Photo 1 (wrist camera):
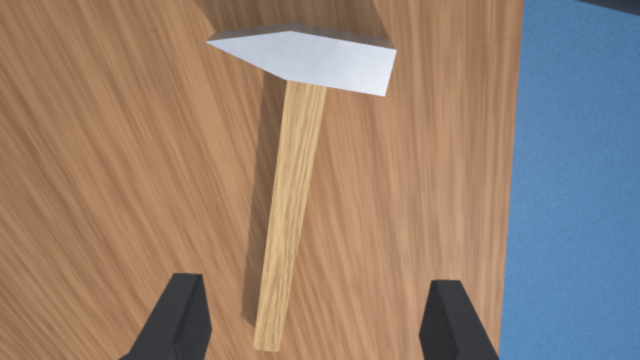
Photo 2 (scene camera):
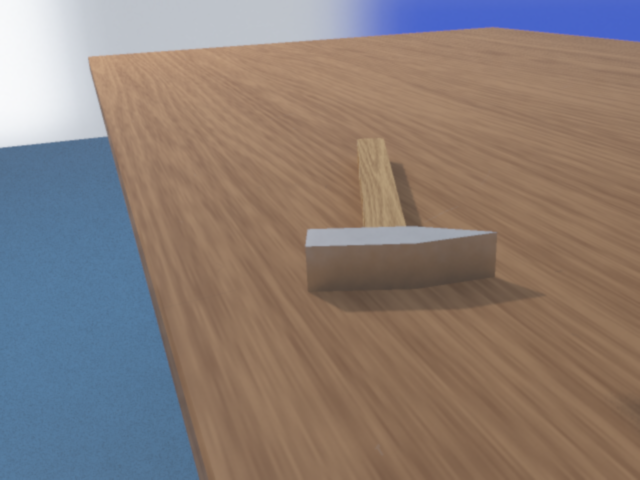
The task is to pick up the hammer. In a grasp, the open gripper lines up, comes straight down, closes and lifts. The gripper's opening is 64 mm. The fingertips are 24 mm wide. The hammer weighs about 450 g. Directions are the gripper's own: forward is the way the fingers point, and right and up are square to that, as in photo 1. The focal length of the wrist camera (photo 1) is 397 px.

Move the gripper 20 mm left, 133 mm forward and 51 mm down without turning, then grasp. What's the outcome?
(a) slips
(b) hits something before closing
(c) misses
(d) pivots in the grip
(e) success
c

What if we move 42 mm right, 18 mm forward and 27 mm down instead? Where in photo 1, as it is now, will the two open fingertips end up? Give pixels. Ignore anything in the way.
(343, 318) and (516, 322)

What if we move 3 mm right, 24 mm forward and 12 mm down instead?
(235, 273) and (411, 277)

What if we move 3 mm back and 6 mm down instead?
(208, 325) and (423, 331)

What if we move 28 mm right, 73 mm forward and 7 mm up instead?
(309, 164) and (453, 167)

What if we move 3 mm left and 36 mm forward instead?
(224, 226) and (395, 231)

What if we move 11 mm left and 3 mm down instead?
(171, 309) and (384, 314)
